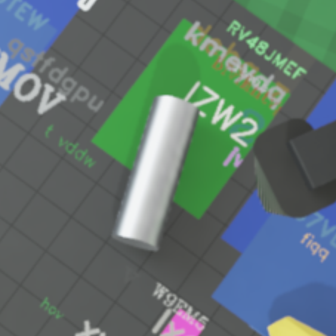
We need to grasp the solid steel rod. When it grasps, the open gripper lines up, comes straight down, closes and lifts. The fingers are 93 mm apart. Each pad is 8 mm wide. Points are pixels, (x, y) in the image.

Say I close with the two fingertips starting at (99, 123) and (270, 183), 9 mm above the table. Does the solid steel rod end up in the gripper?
Yes.
